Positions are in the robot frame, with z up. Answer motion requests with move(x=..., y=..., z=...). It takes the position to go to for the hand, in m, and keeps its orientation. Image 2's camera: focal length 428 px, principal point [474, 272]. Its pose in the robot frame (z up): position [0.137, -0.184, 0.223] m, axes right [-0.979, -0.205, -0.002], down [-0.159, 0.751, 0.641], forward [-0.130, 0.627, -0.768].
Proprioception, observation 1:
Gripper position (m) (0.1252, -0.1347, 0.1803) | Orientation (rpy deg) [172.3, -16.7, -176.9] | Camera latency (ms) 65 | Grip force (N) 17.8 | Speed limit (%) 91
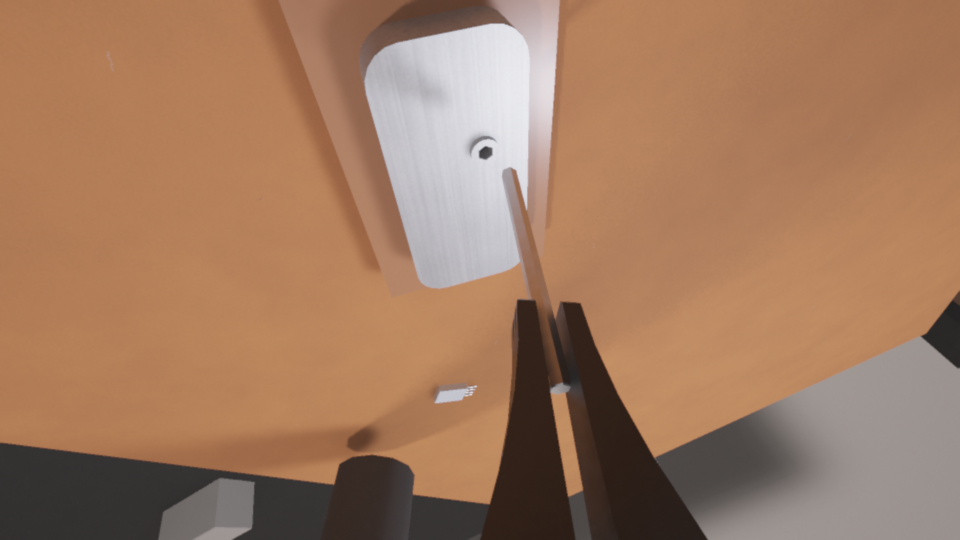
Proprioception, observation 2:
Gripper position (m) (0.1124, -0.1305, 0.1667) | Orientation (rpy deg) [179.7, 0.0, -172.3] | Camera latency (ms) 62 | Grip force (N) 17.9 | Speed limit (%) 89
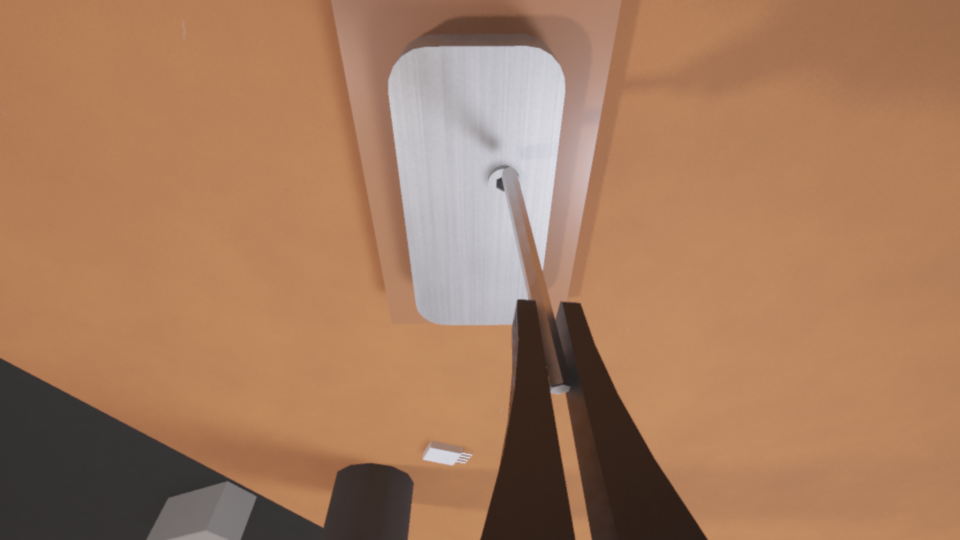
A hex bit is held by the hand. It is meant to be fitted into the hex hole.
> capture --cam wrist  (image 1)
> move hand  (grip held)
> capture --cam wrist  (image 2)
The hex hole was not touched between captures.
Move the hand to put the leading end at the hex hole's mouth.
move(x=0.1118, y=-0.1246, z=0.1614)
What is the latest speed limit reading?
89%
